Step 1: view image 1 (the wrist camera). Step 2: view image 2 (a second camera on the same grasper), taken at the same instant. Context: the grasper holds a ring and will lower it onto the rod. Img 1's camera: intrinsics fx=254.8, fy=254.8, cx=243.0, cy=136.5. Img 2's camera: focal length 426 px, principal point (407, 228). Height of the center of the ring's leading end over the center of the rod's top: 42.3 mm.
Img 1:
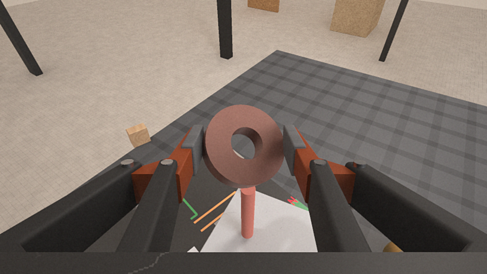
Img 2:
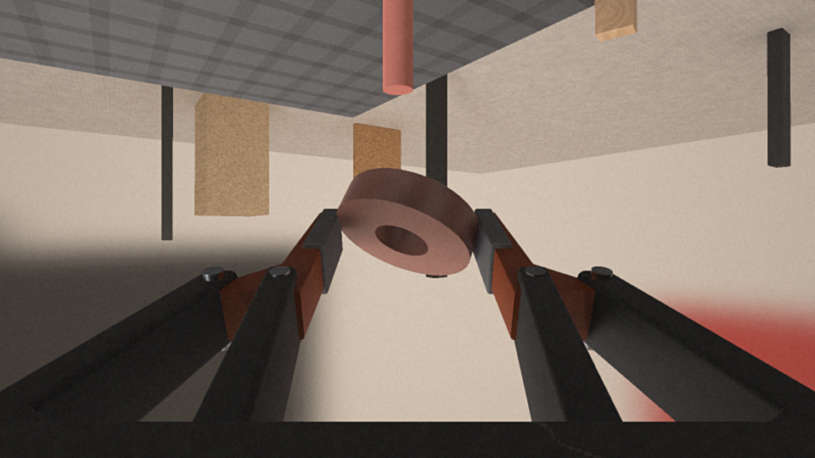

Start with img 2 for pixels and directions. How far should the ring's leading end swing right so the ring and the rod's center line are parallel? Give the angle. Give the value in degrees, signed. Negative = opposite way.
-19
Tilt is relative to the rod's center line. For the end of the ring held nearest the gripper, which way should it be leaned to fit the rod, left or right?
right
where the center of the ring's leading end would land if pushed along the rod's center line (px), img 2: (412, 87)
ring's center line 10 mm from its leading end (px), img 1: (246, 143)
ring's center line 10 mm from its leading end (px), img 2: (403, 236)
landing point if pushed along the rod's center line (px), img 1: (240, 192)
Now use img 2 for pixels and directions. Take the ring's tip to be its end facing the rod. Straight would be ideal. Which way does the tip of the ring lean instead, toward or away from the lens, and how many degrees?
Away from the lens, 28°
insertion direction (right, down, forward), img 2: [0.00, -1.00, 0.00]
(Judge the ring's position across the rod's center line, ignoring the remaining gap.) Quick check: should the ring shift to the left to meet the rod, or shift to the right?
It should shift to the left.
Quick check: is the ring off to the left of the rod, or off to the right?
It's off to the right.
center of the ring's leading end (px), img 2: (412, 211)
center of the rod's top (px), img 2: (397, 90)
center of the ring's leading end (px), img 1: (240, 148)
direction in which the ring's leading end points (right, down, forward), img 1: [-0.33, 0.32, 0.89]
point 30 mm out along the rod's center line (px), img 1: (248, 159)
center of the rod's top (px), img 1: (248, 188)
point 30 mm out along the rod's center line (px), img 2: (397, 176)
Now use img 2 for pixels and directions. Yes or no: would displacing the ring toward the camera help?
No
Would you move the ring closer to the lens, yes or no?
No
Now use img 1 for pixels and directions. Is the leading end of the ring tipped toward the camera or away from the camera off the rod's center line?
away
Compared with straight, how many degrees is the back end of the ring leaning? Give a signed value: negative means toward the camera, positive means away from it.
-28°
